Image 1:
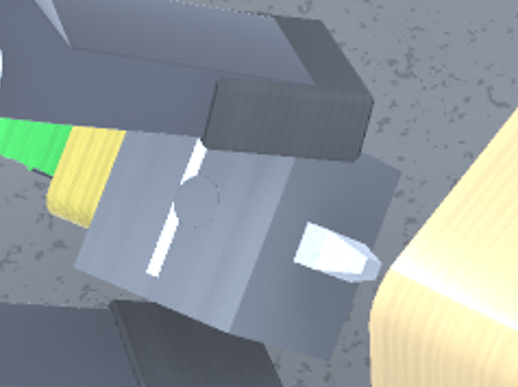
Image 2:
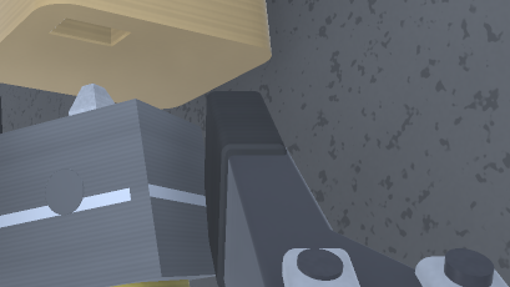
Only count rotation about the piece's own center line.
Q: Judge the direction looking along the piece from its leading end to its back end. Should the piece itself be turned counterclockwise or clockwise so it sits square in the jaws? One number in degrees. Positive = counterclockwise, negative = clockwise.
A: 26

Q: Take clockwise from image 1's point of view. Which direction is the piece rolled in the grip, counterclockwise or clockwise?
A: clockwise
